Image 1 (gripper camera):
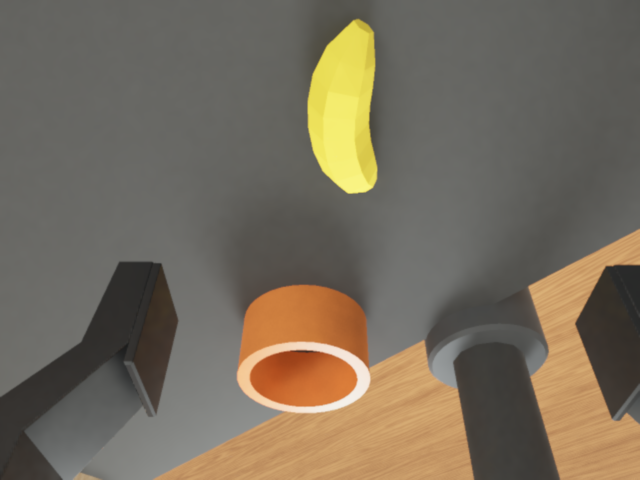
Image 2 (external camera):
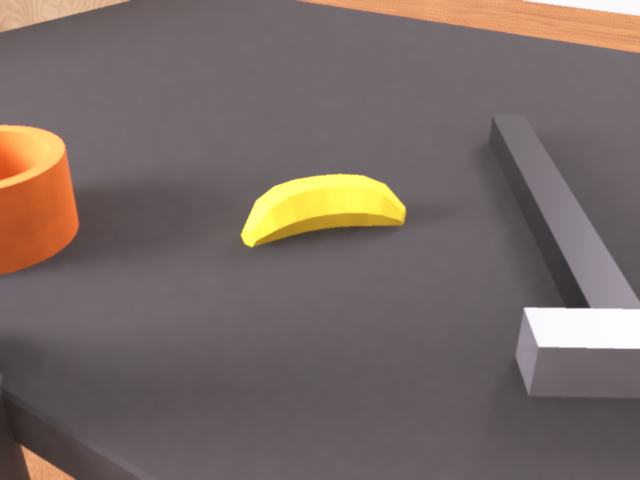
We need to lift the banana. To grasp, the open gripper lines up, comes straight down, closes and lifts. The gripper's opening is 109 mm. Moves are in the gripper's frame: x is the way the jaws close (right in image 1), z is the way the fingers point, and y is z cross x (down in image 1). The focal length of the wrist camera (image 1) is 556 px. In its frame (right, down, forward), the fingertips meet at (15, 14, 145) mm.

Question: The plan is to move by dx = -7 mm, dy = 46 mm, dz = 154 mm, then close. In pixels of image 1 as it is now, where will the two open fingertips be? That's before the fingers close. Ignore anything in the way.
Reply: (234, 118) and (446, 119)

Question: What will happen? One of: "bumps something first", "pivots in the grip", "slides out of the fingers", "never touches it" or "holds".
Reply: holds

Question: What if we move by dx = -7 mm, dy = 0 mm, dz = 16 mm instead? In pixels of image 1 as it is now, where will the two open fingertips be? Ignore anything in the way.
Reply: (158, 249) and (546, 251)

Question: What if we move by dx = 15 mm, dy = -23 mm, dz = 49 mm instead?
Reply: (241, 114) and (612, 116)

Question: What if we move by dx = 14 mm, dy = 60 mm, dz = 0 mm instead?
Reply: (246, 407) and (569, 410)
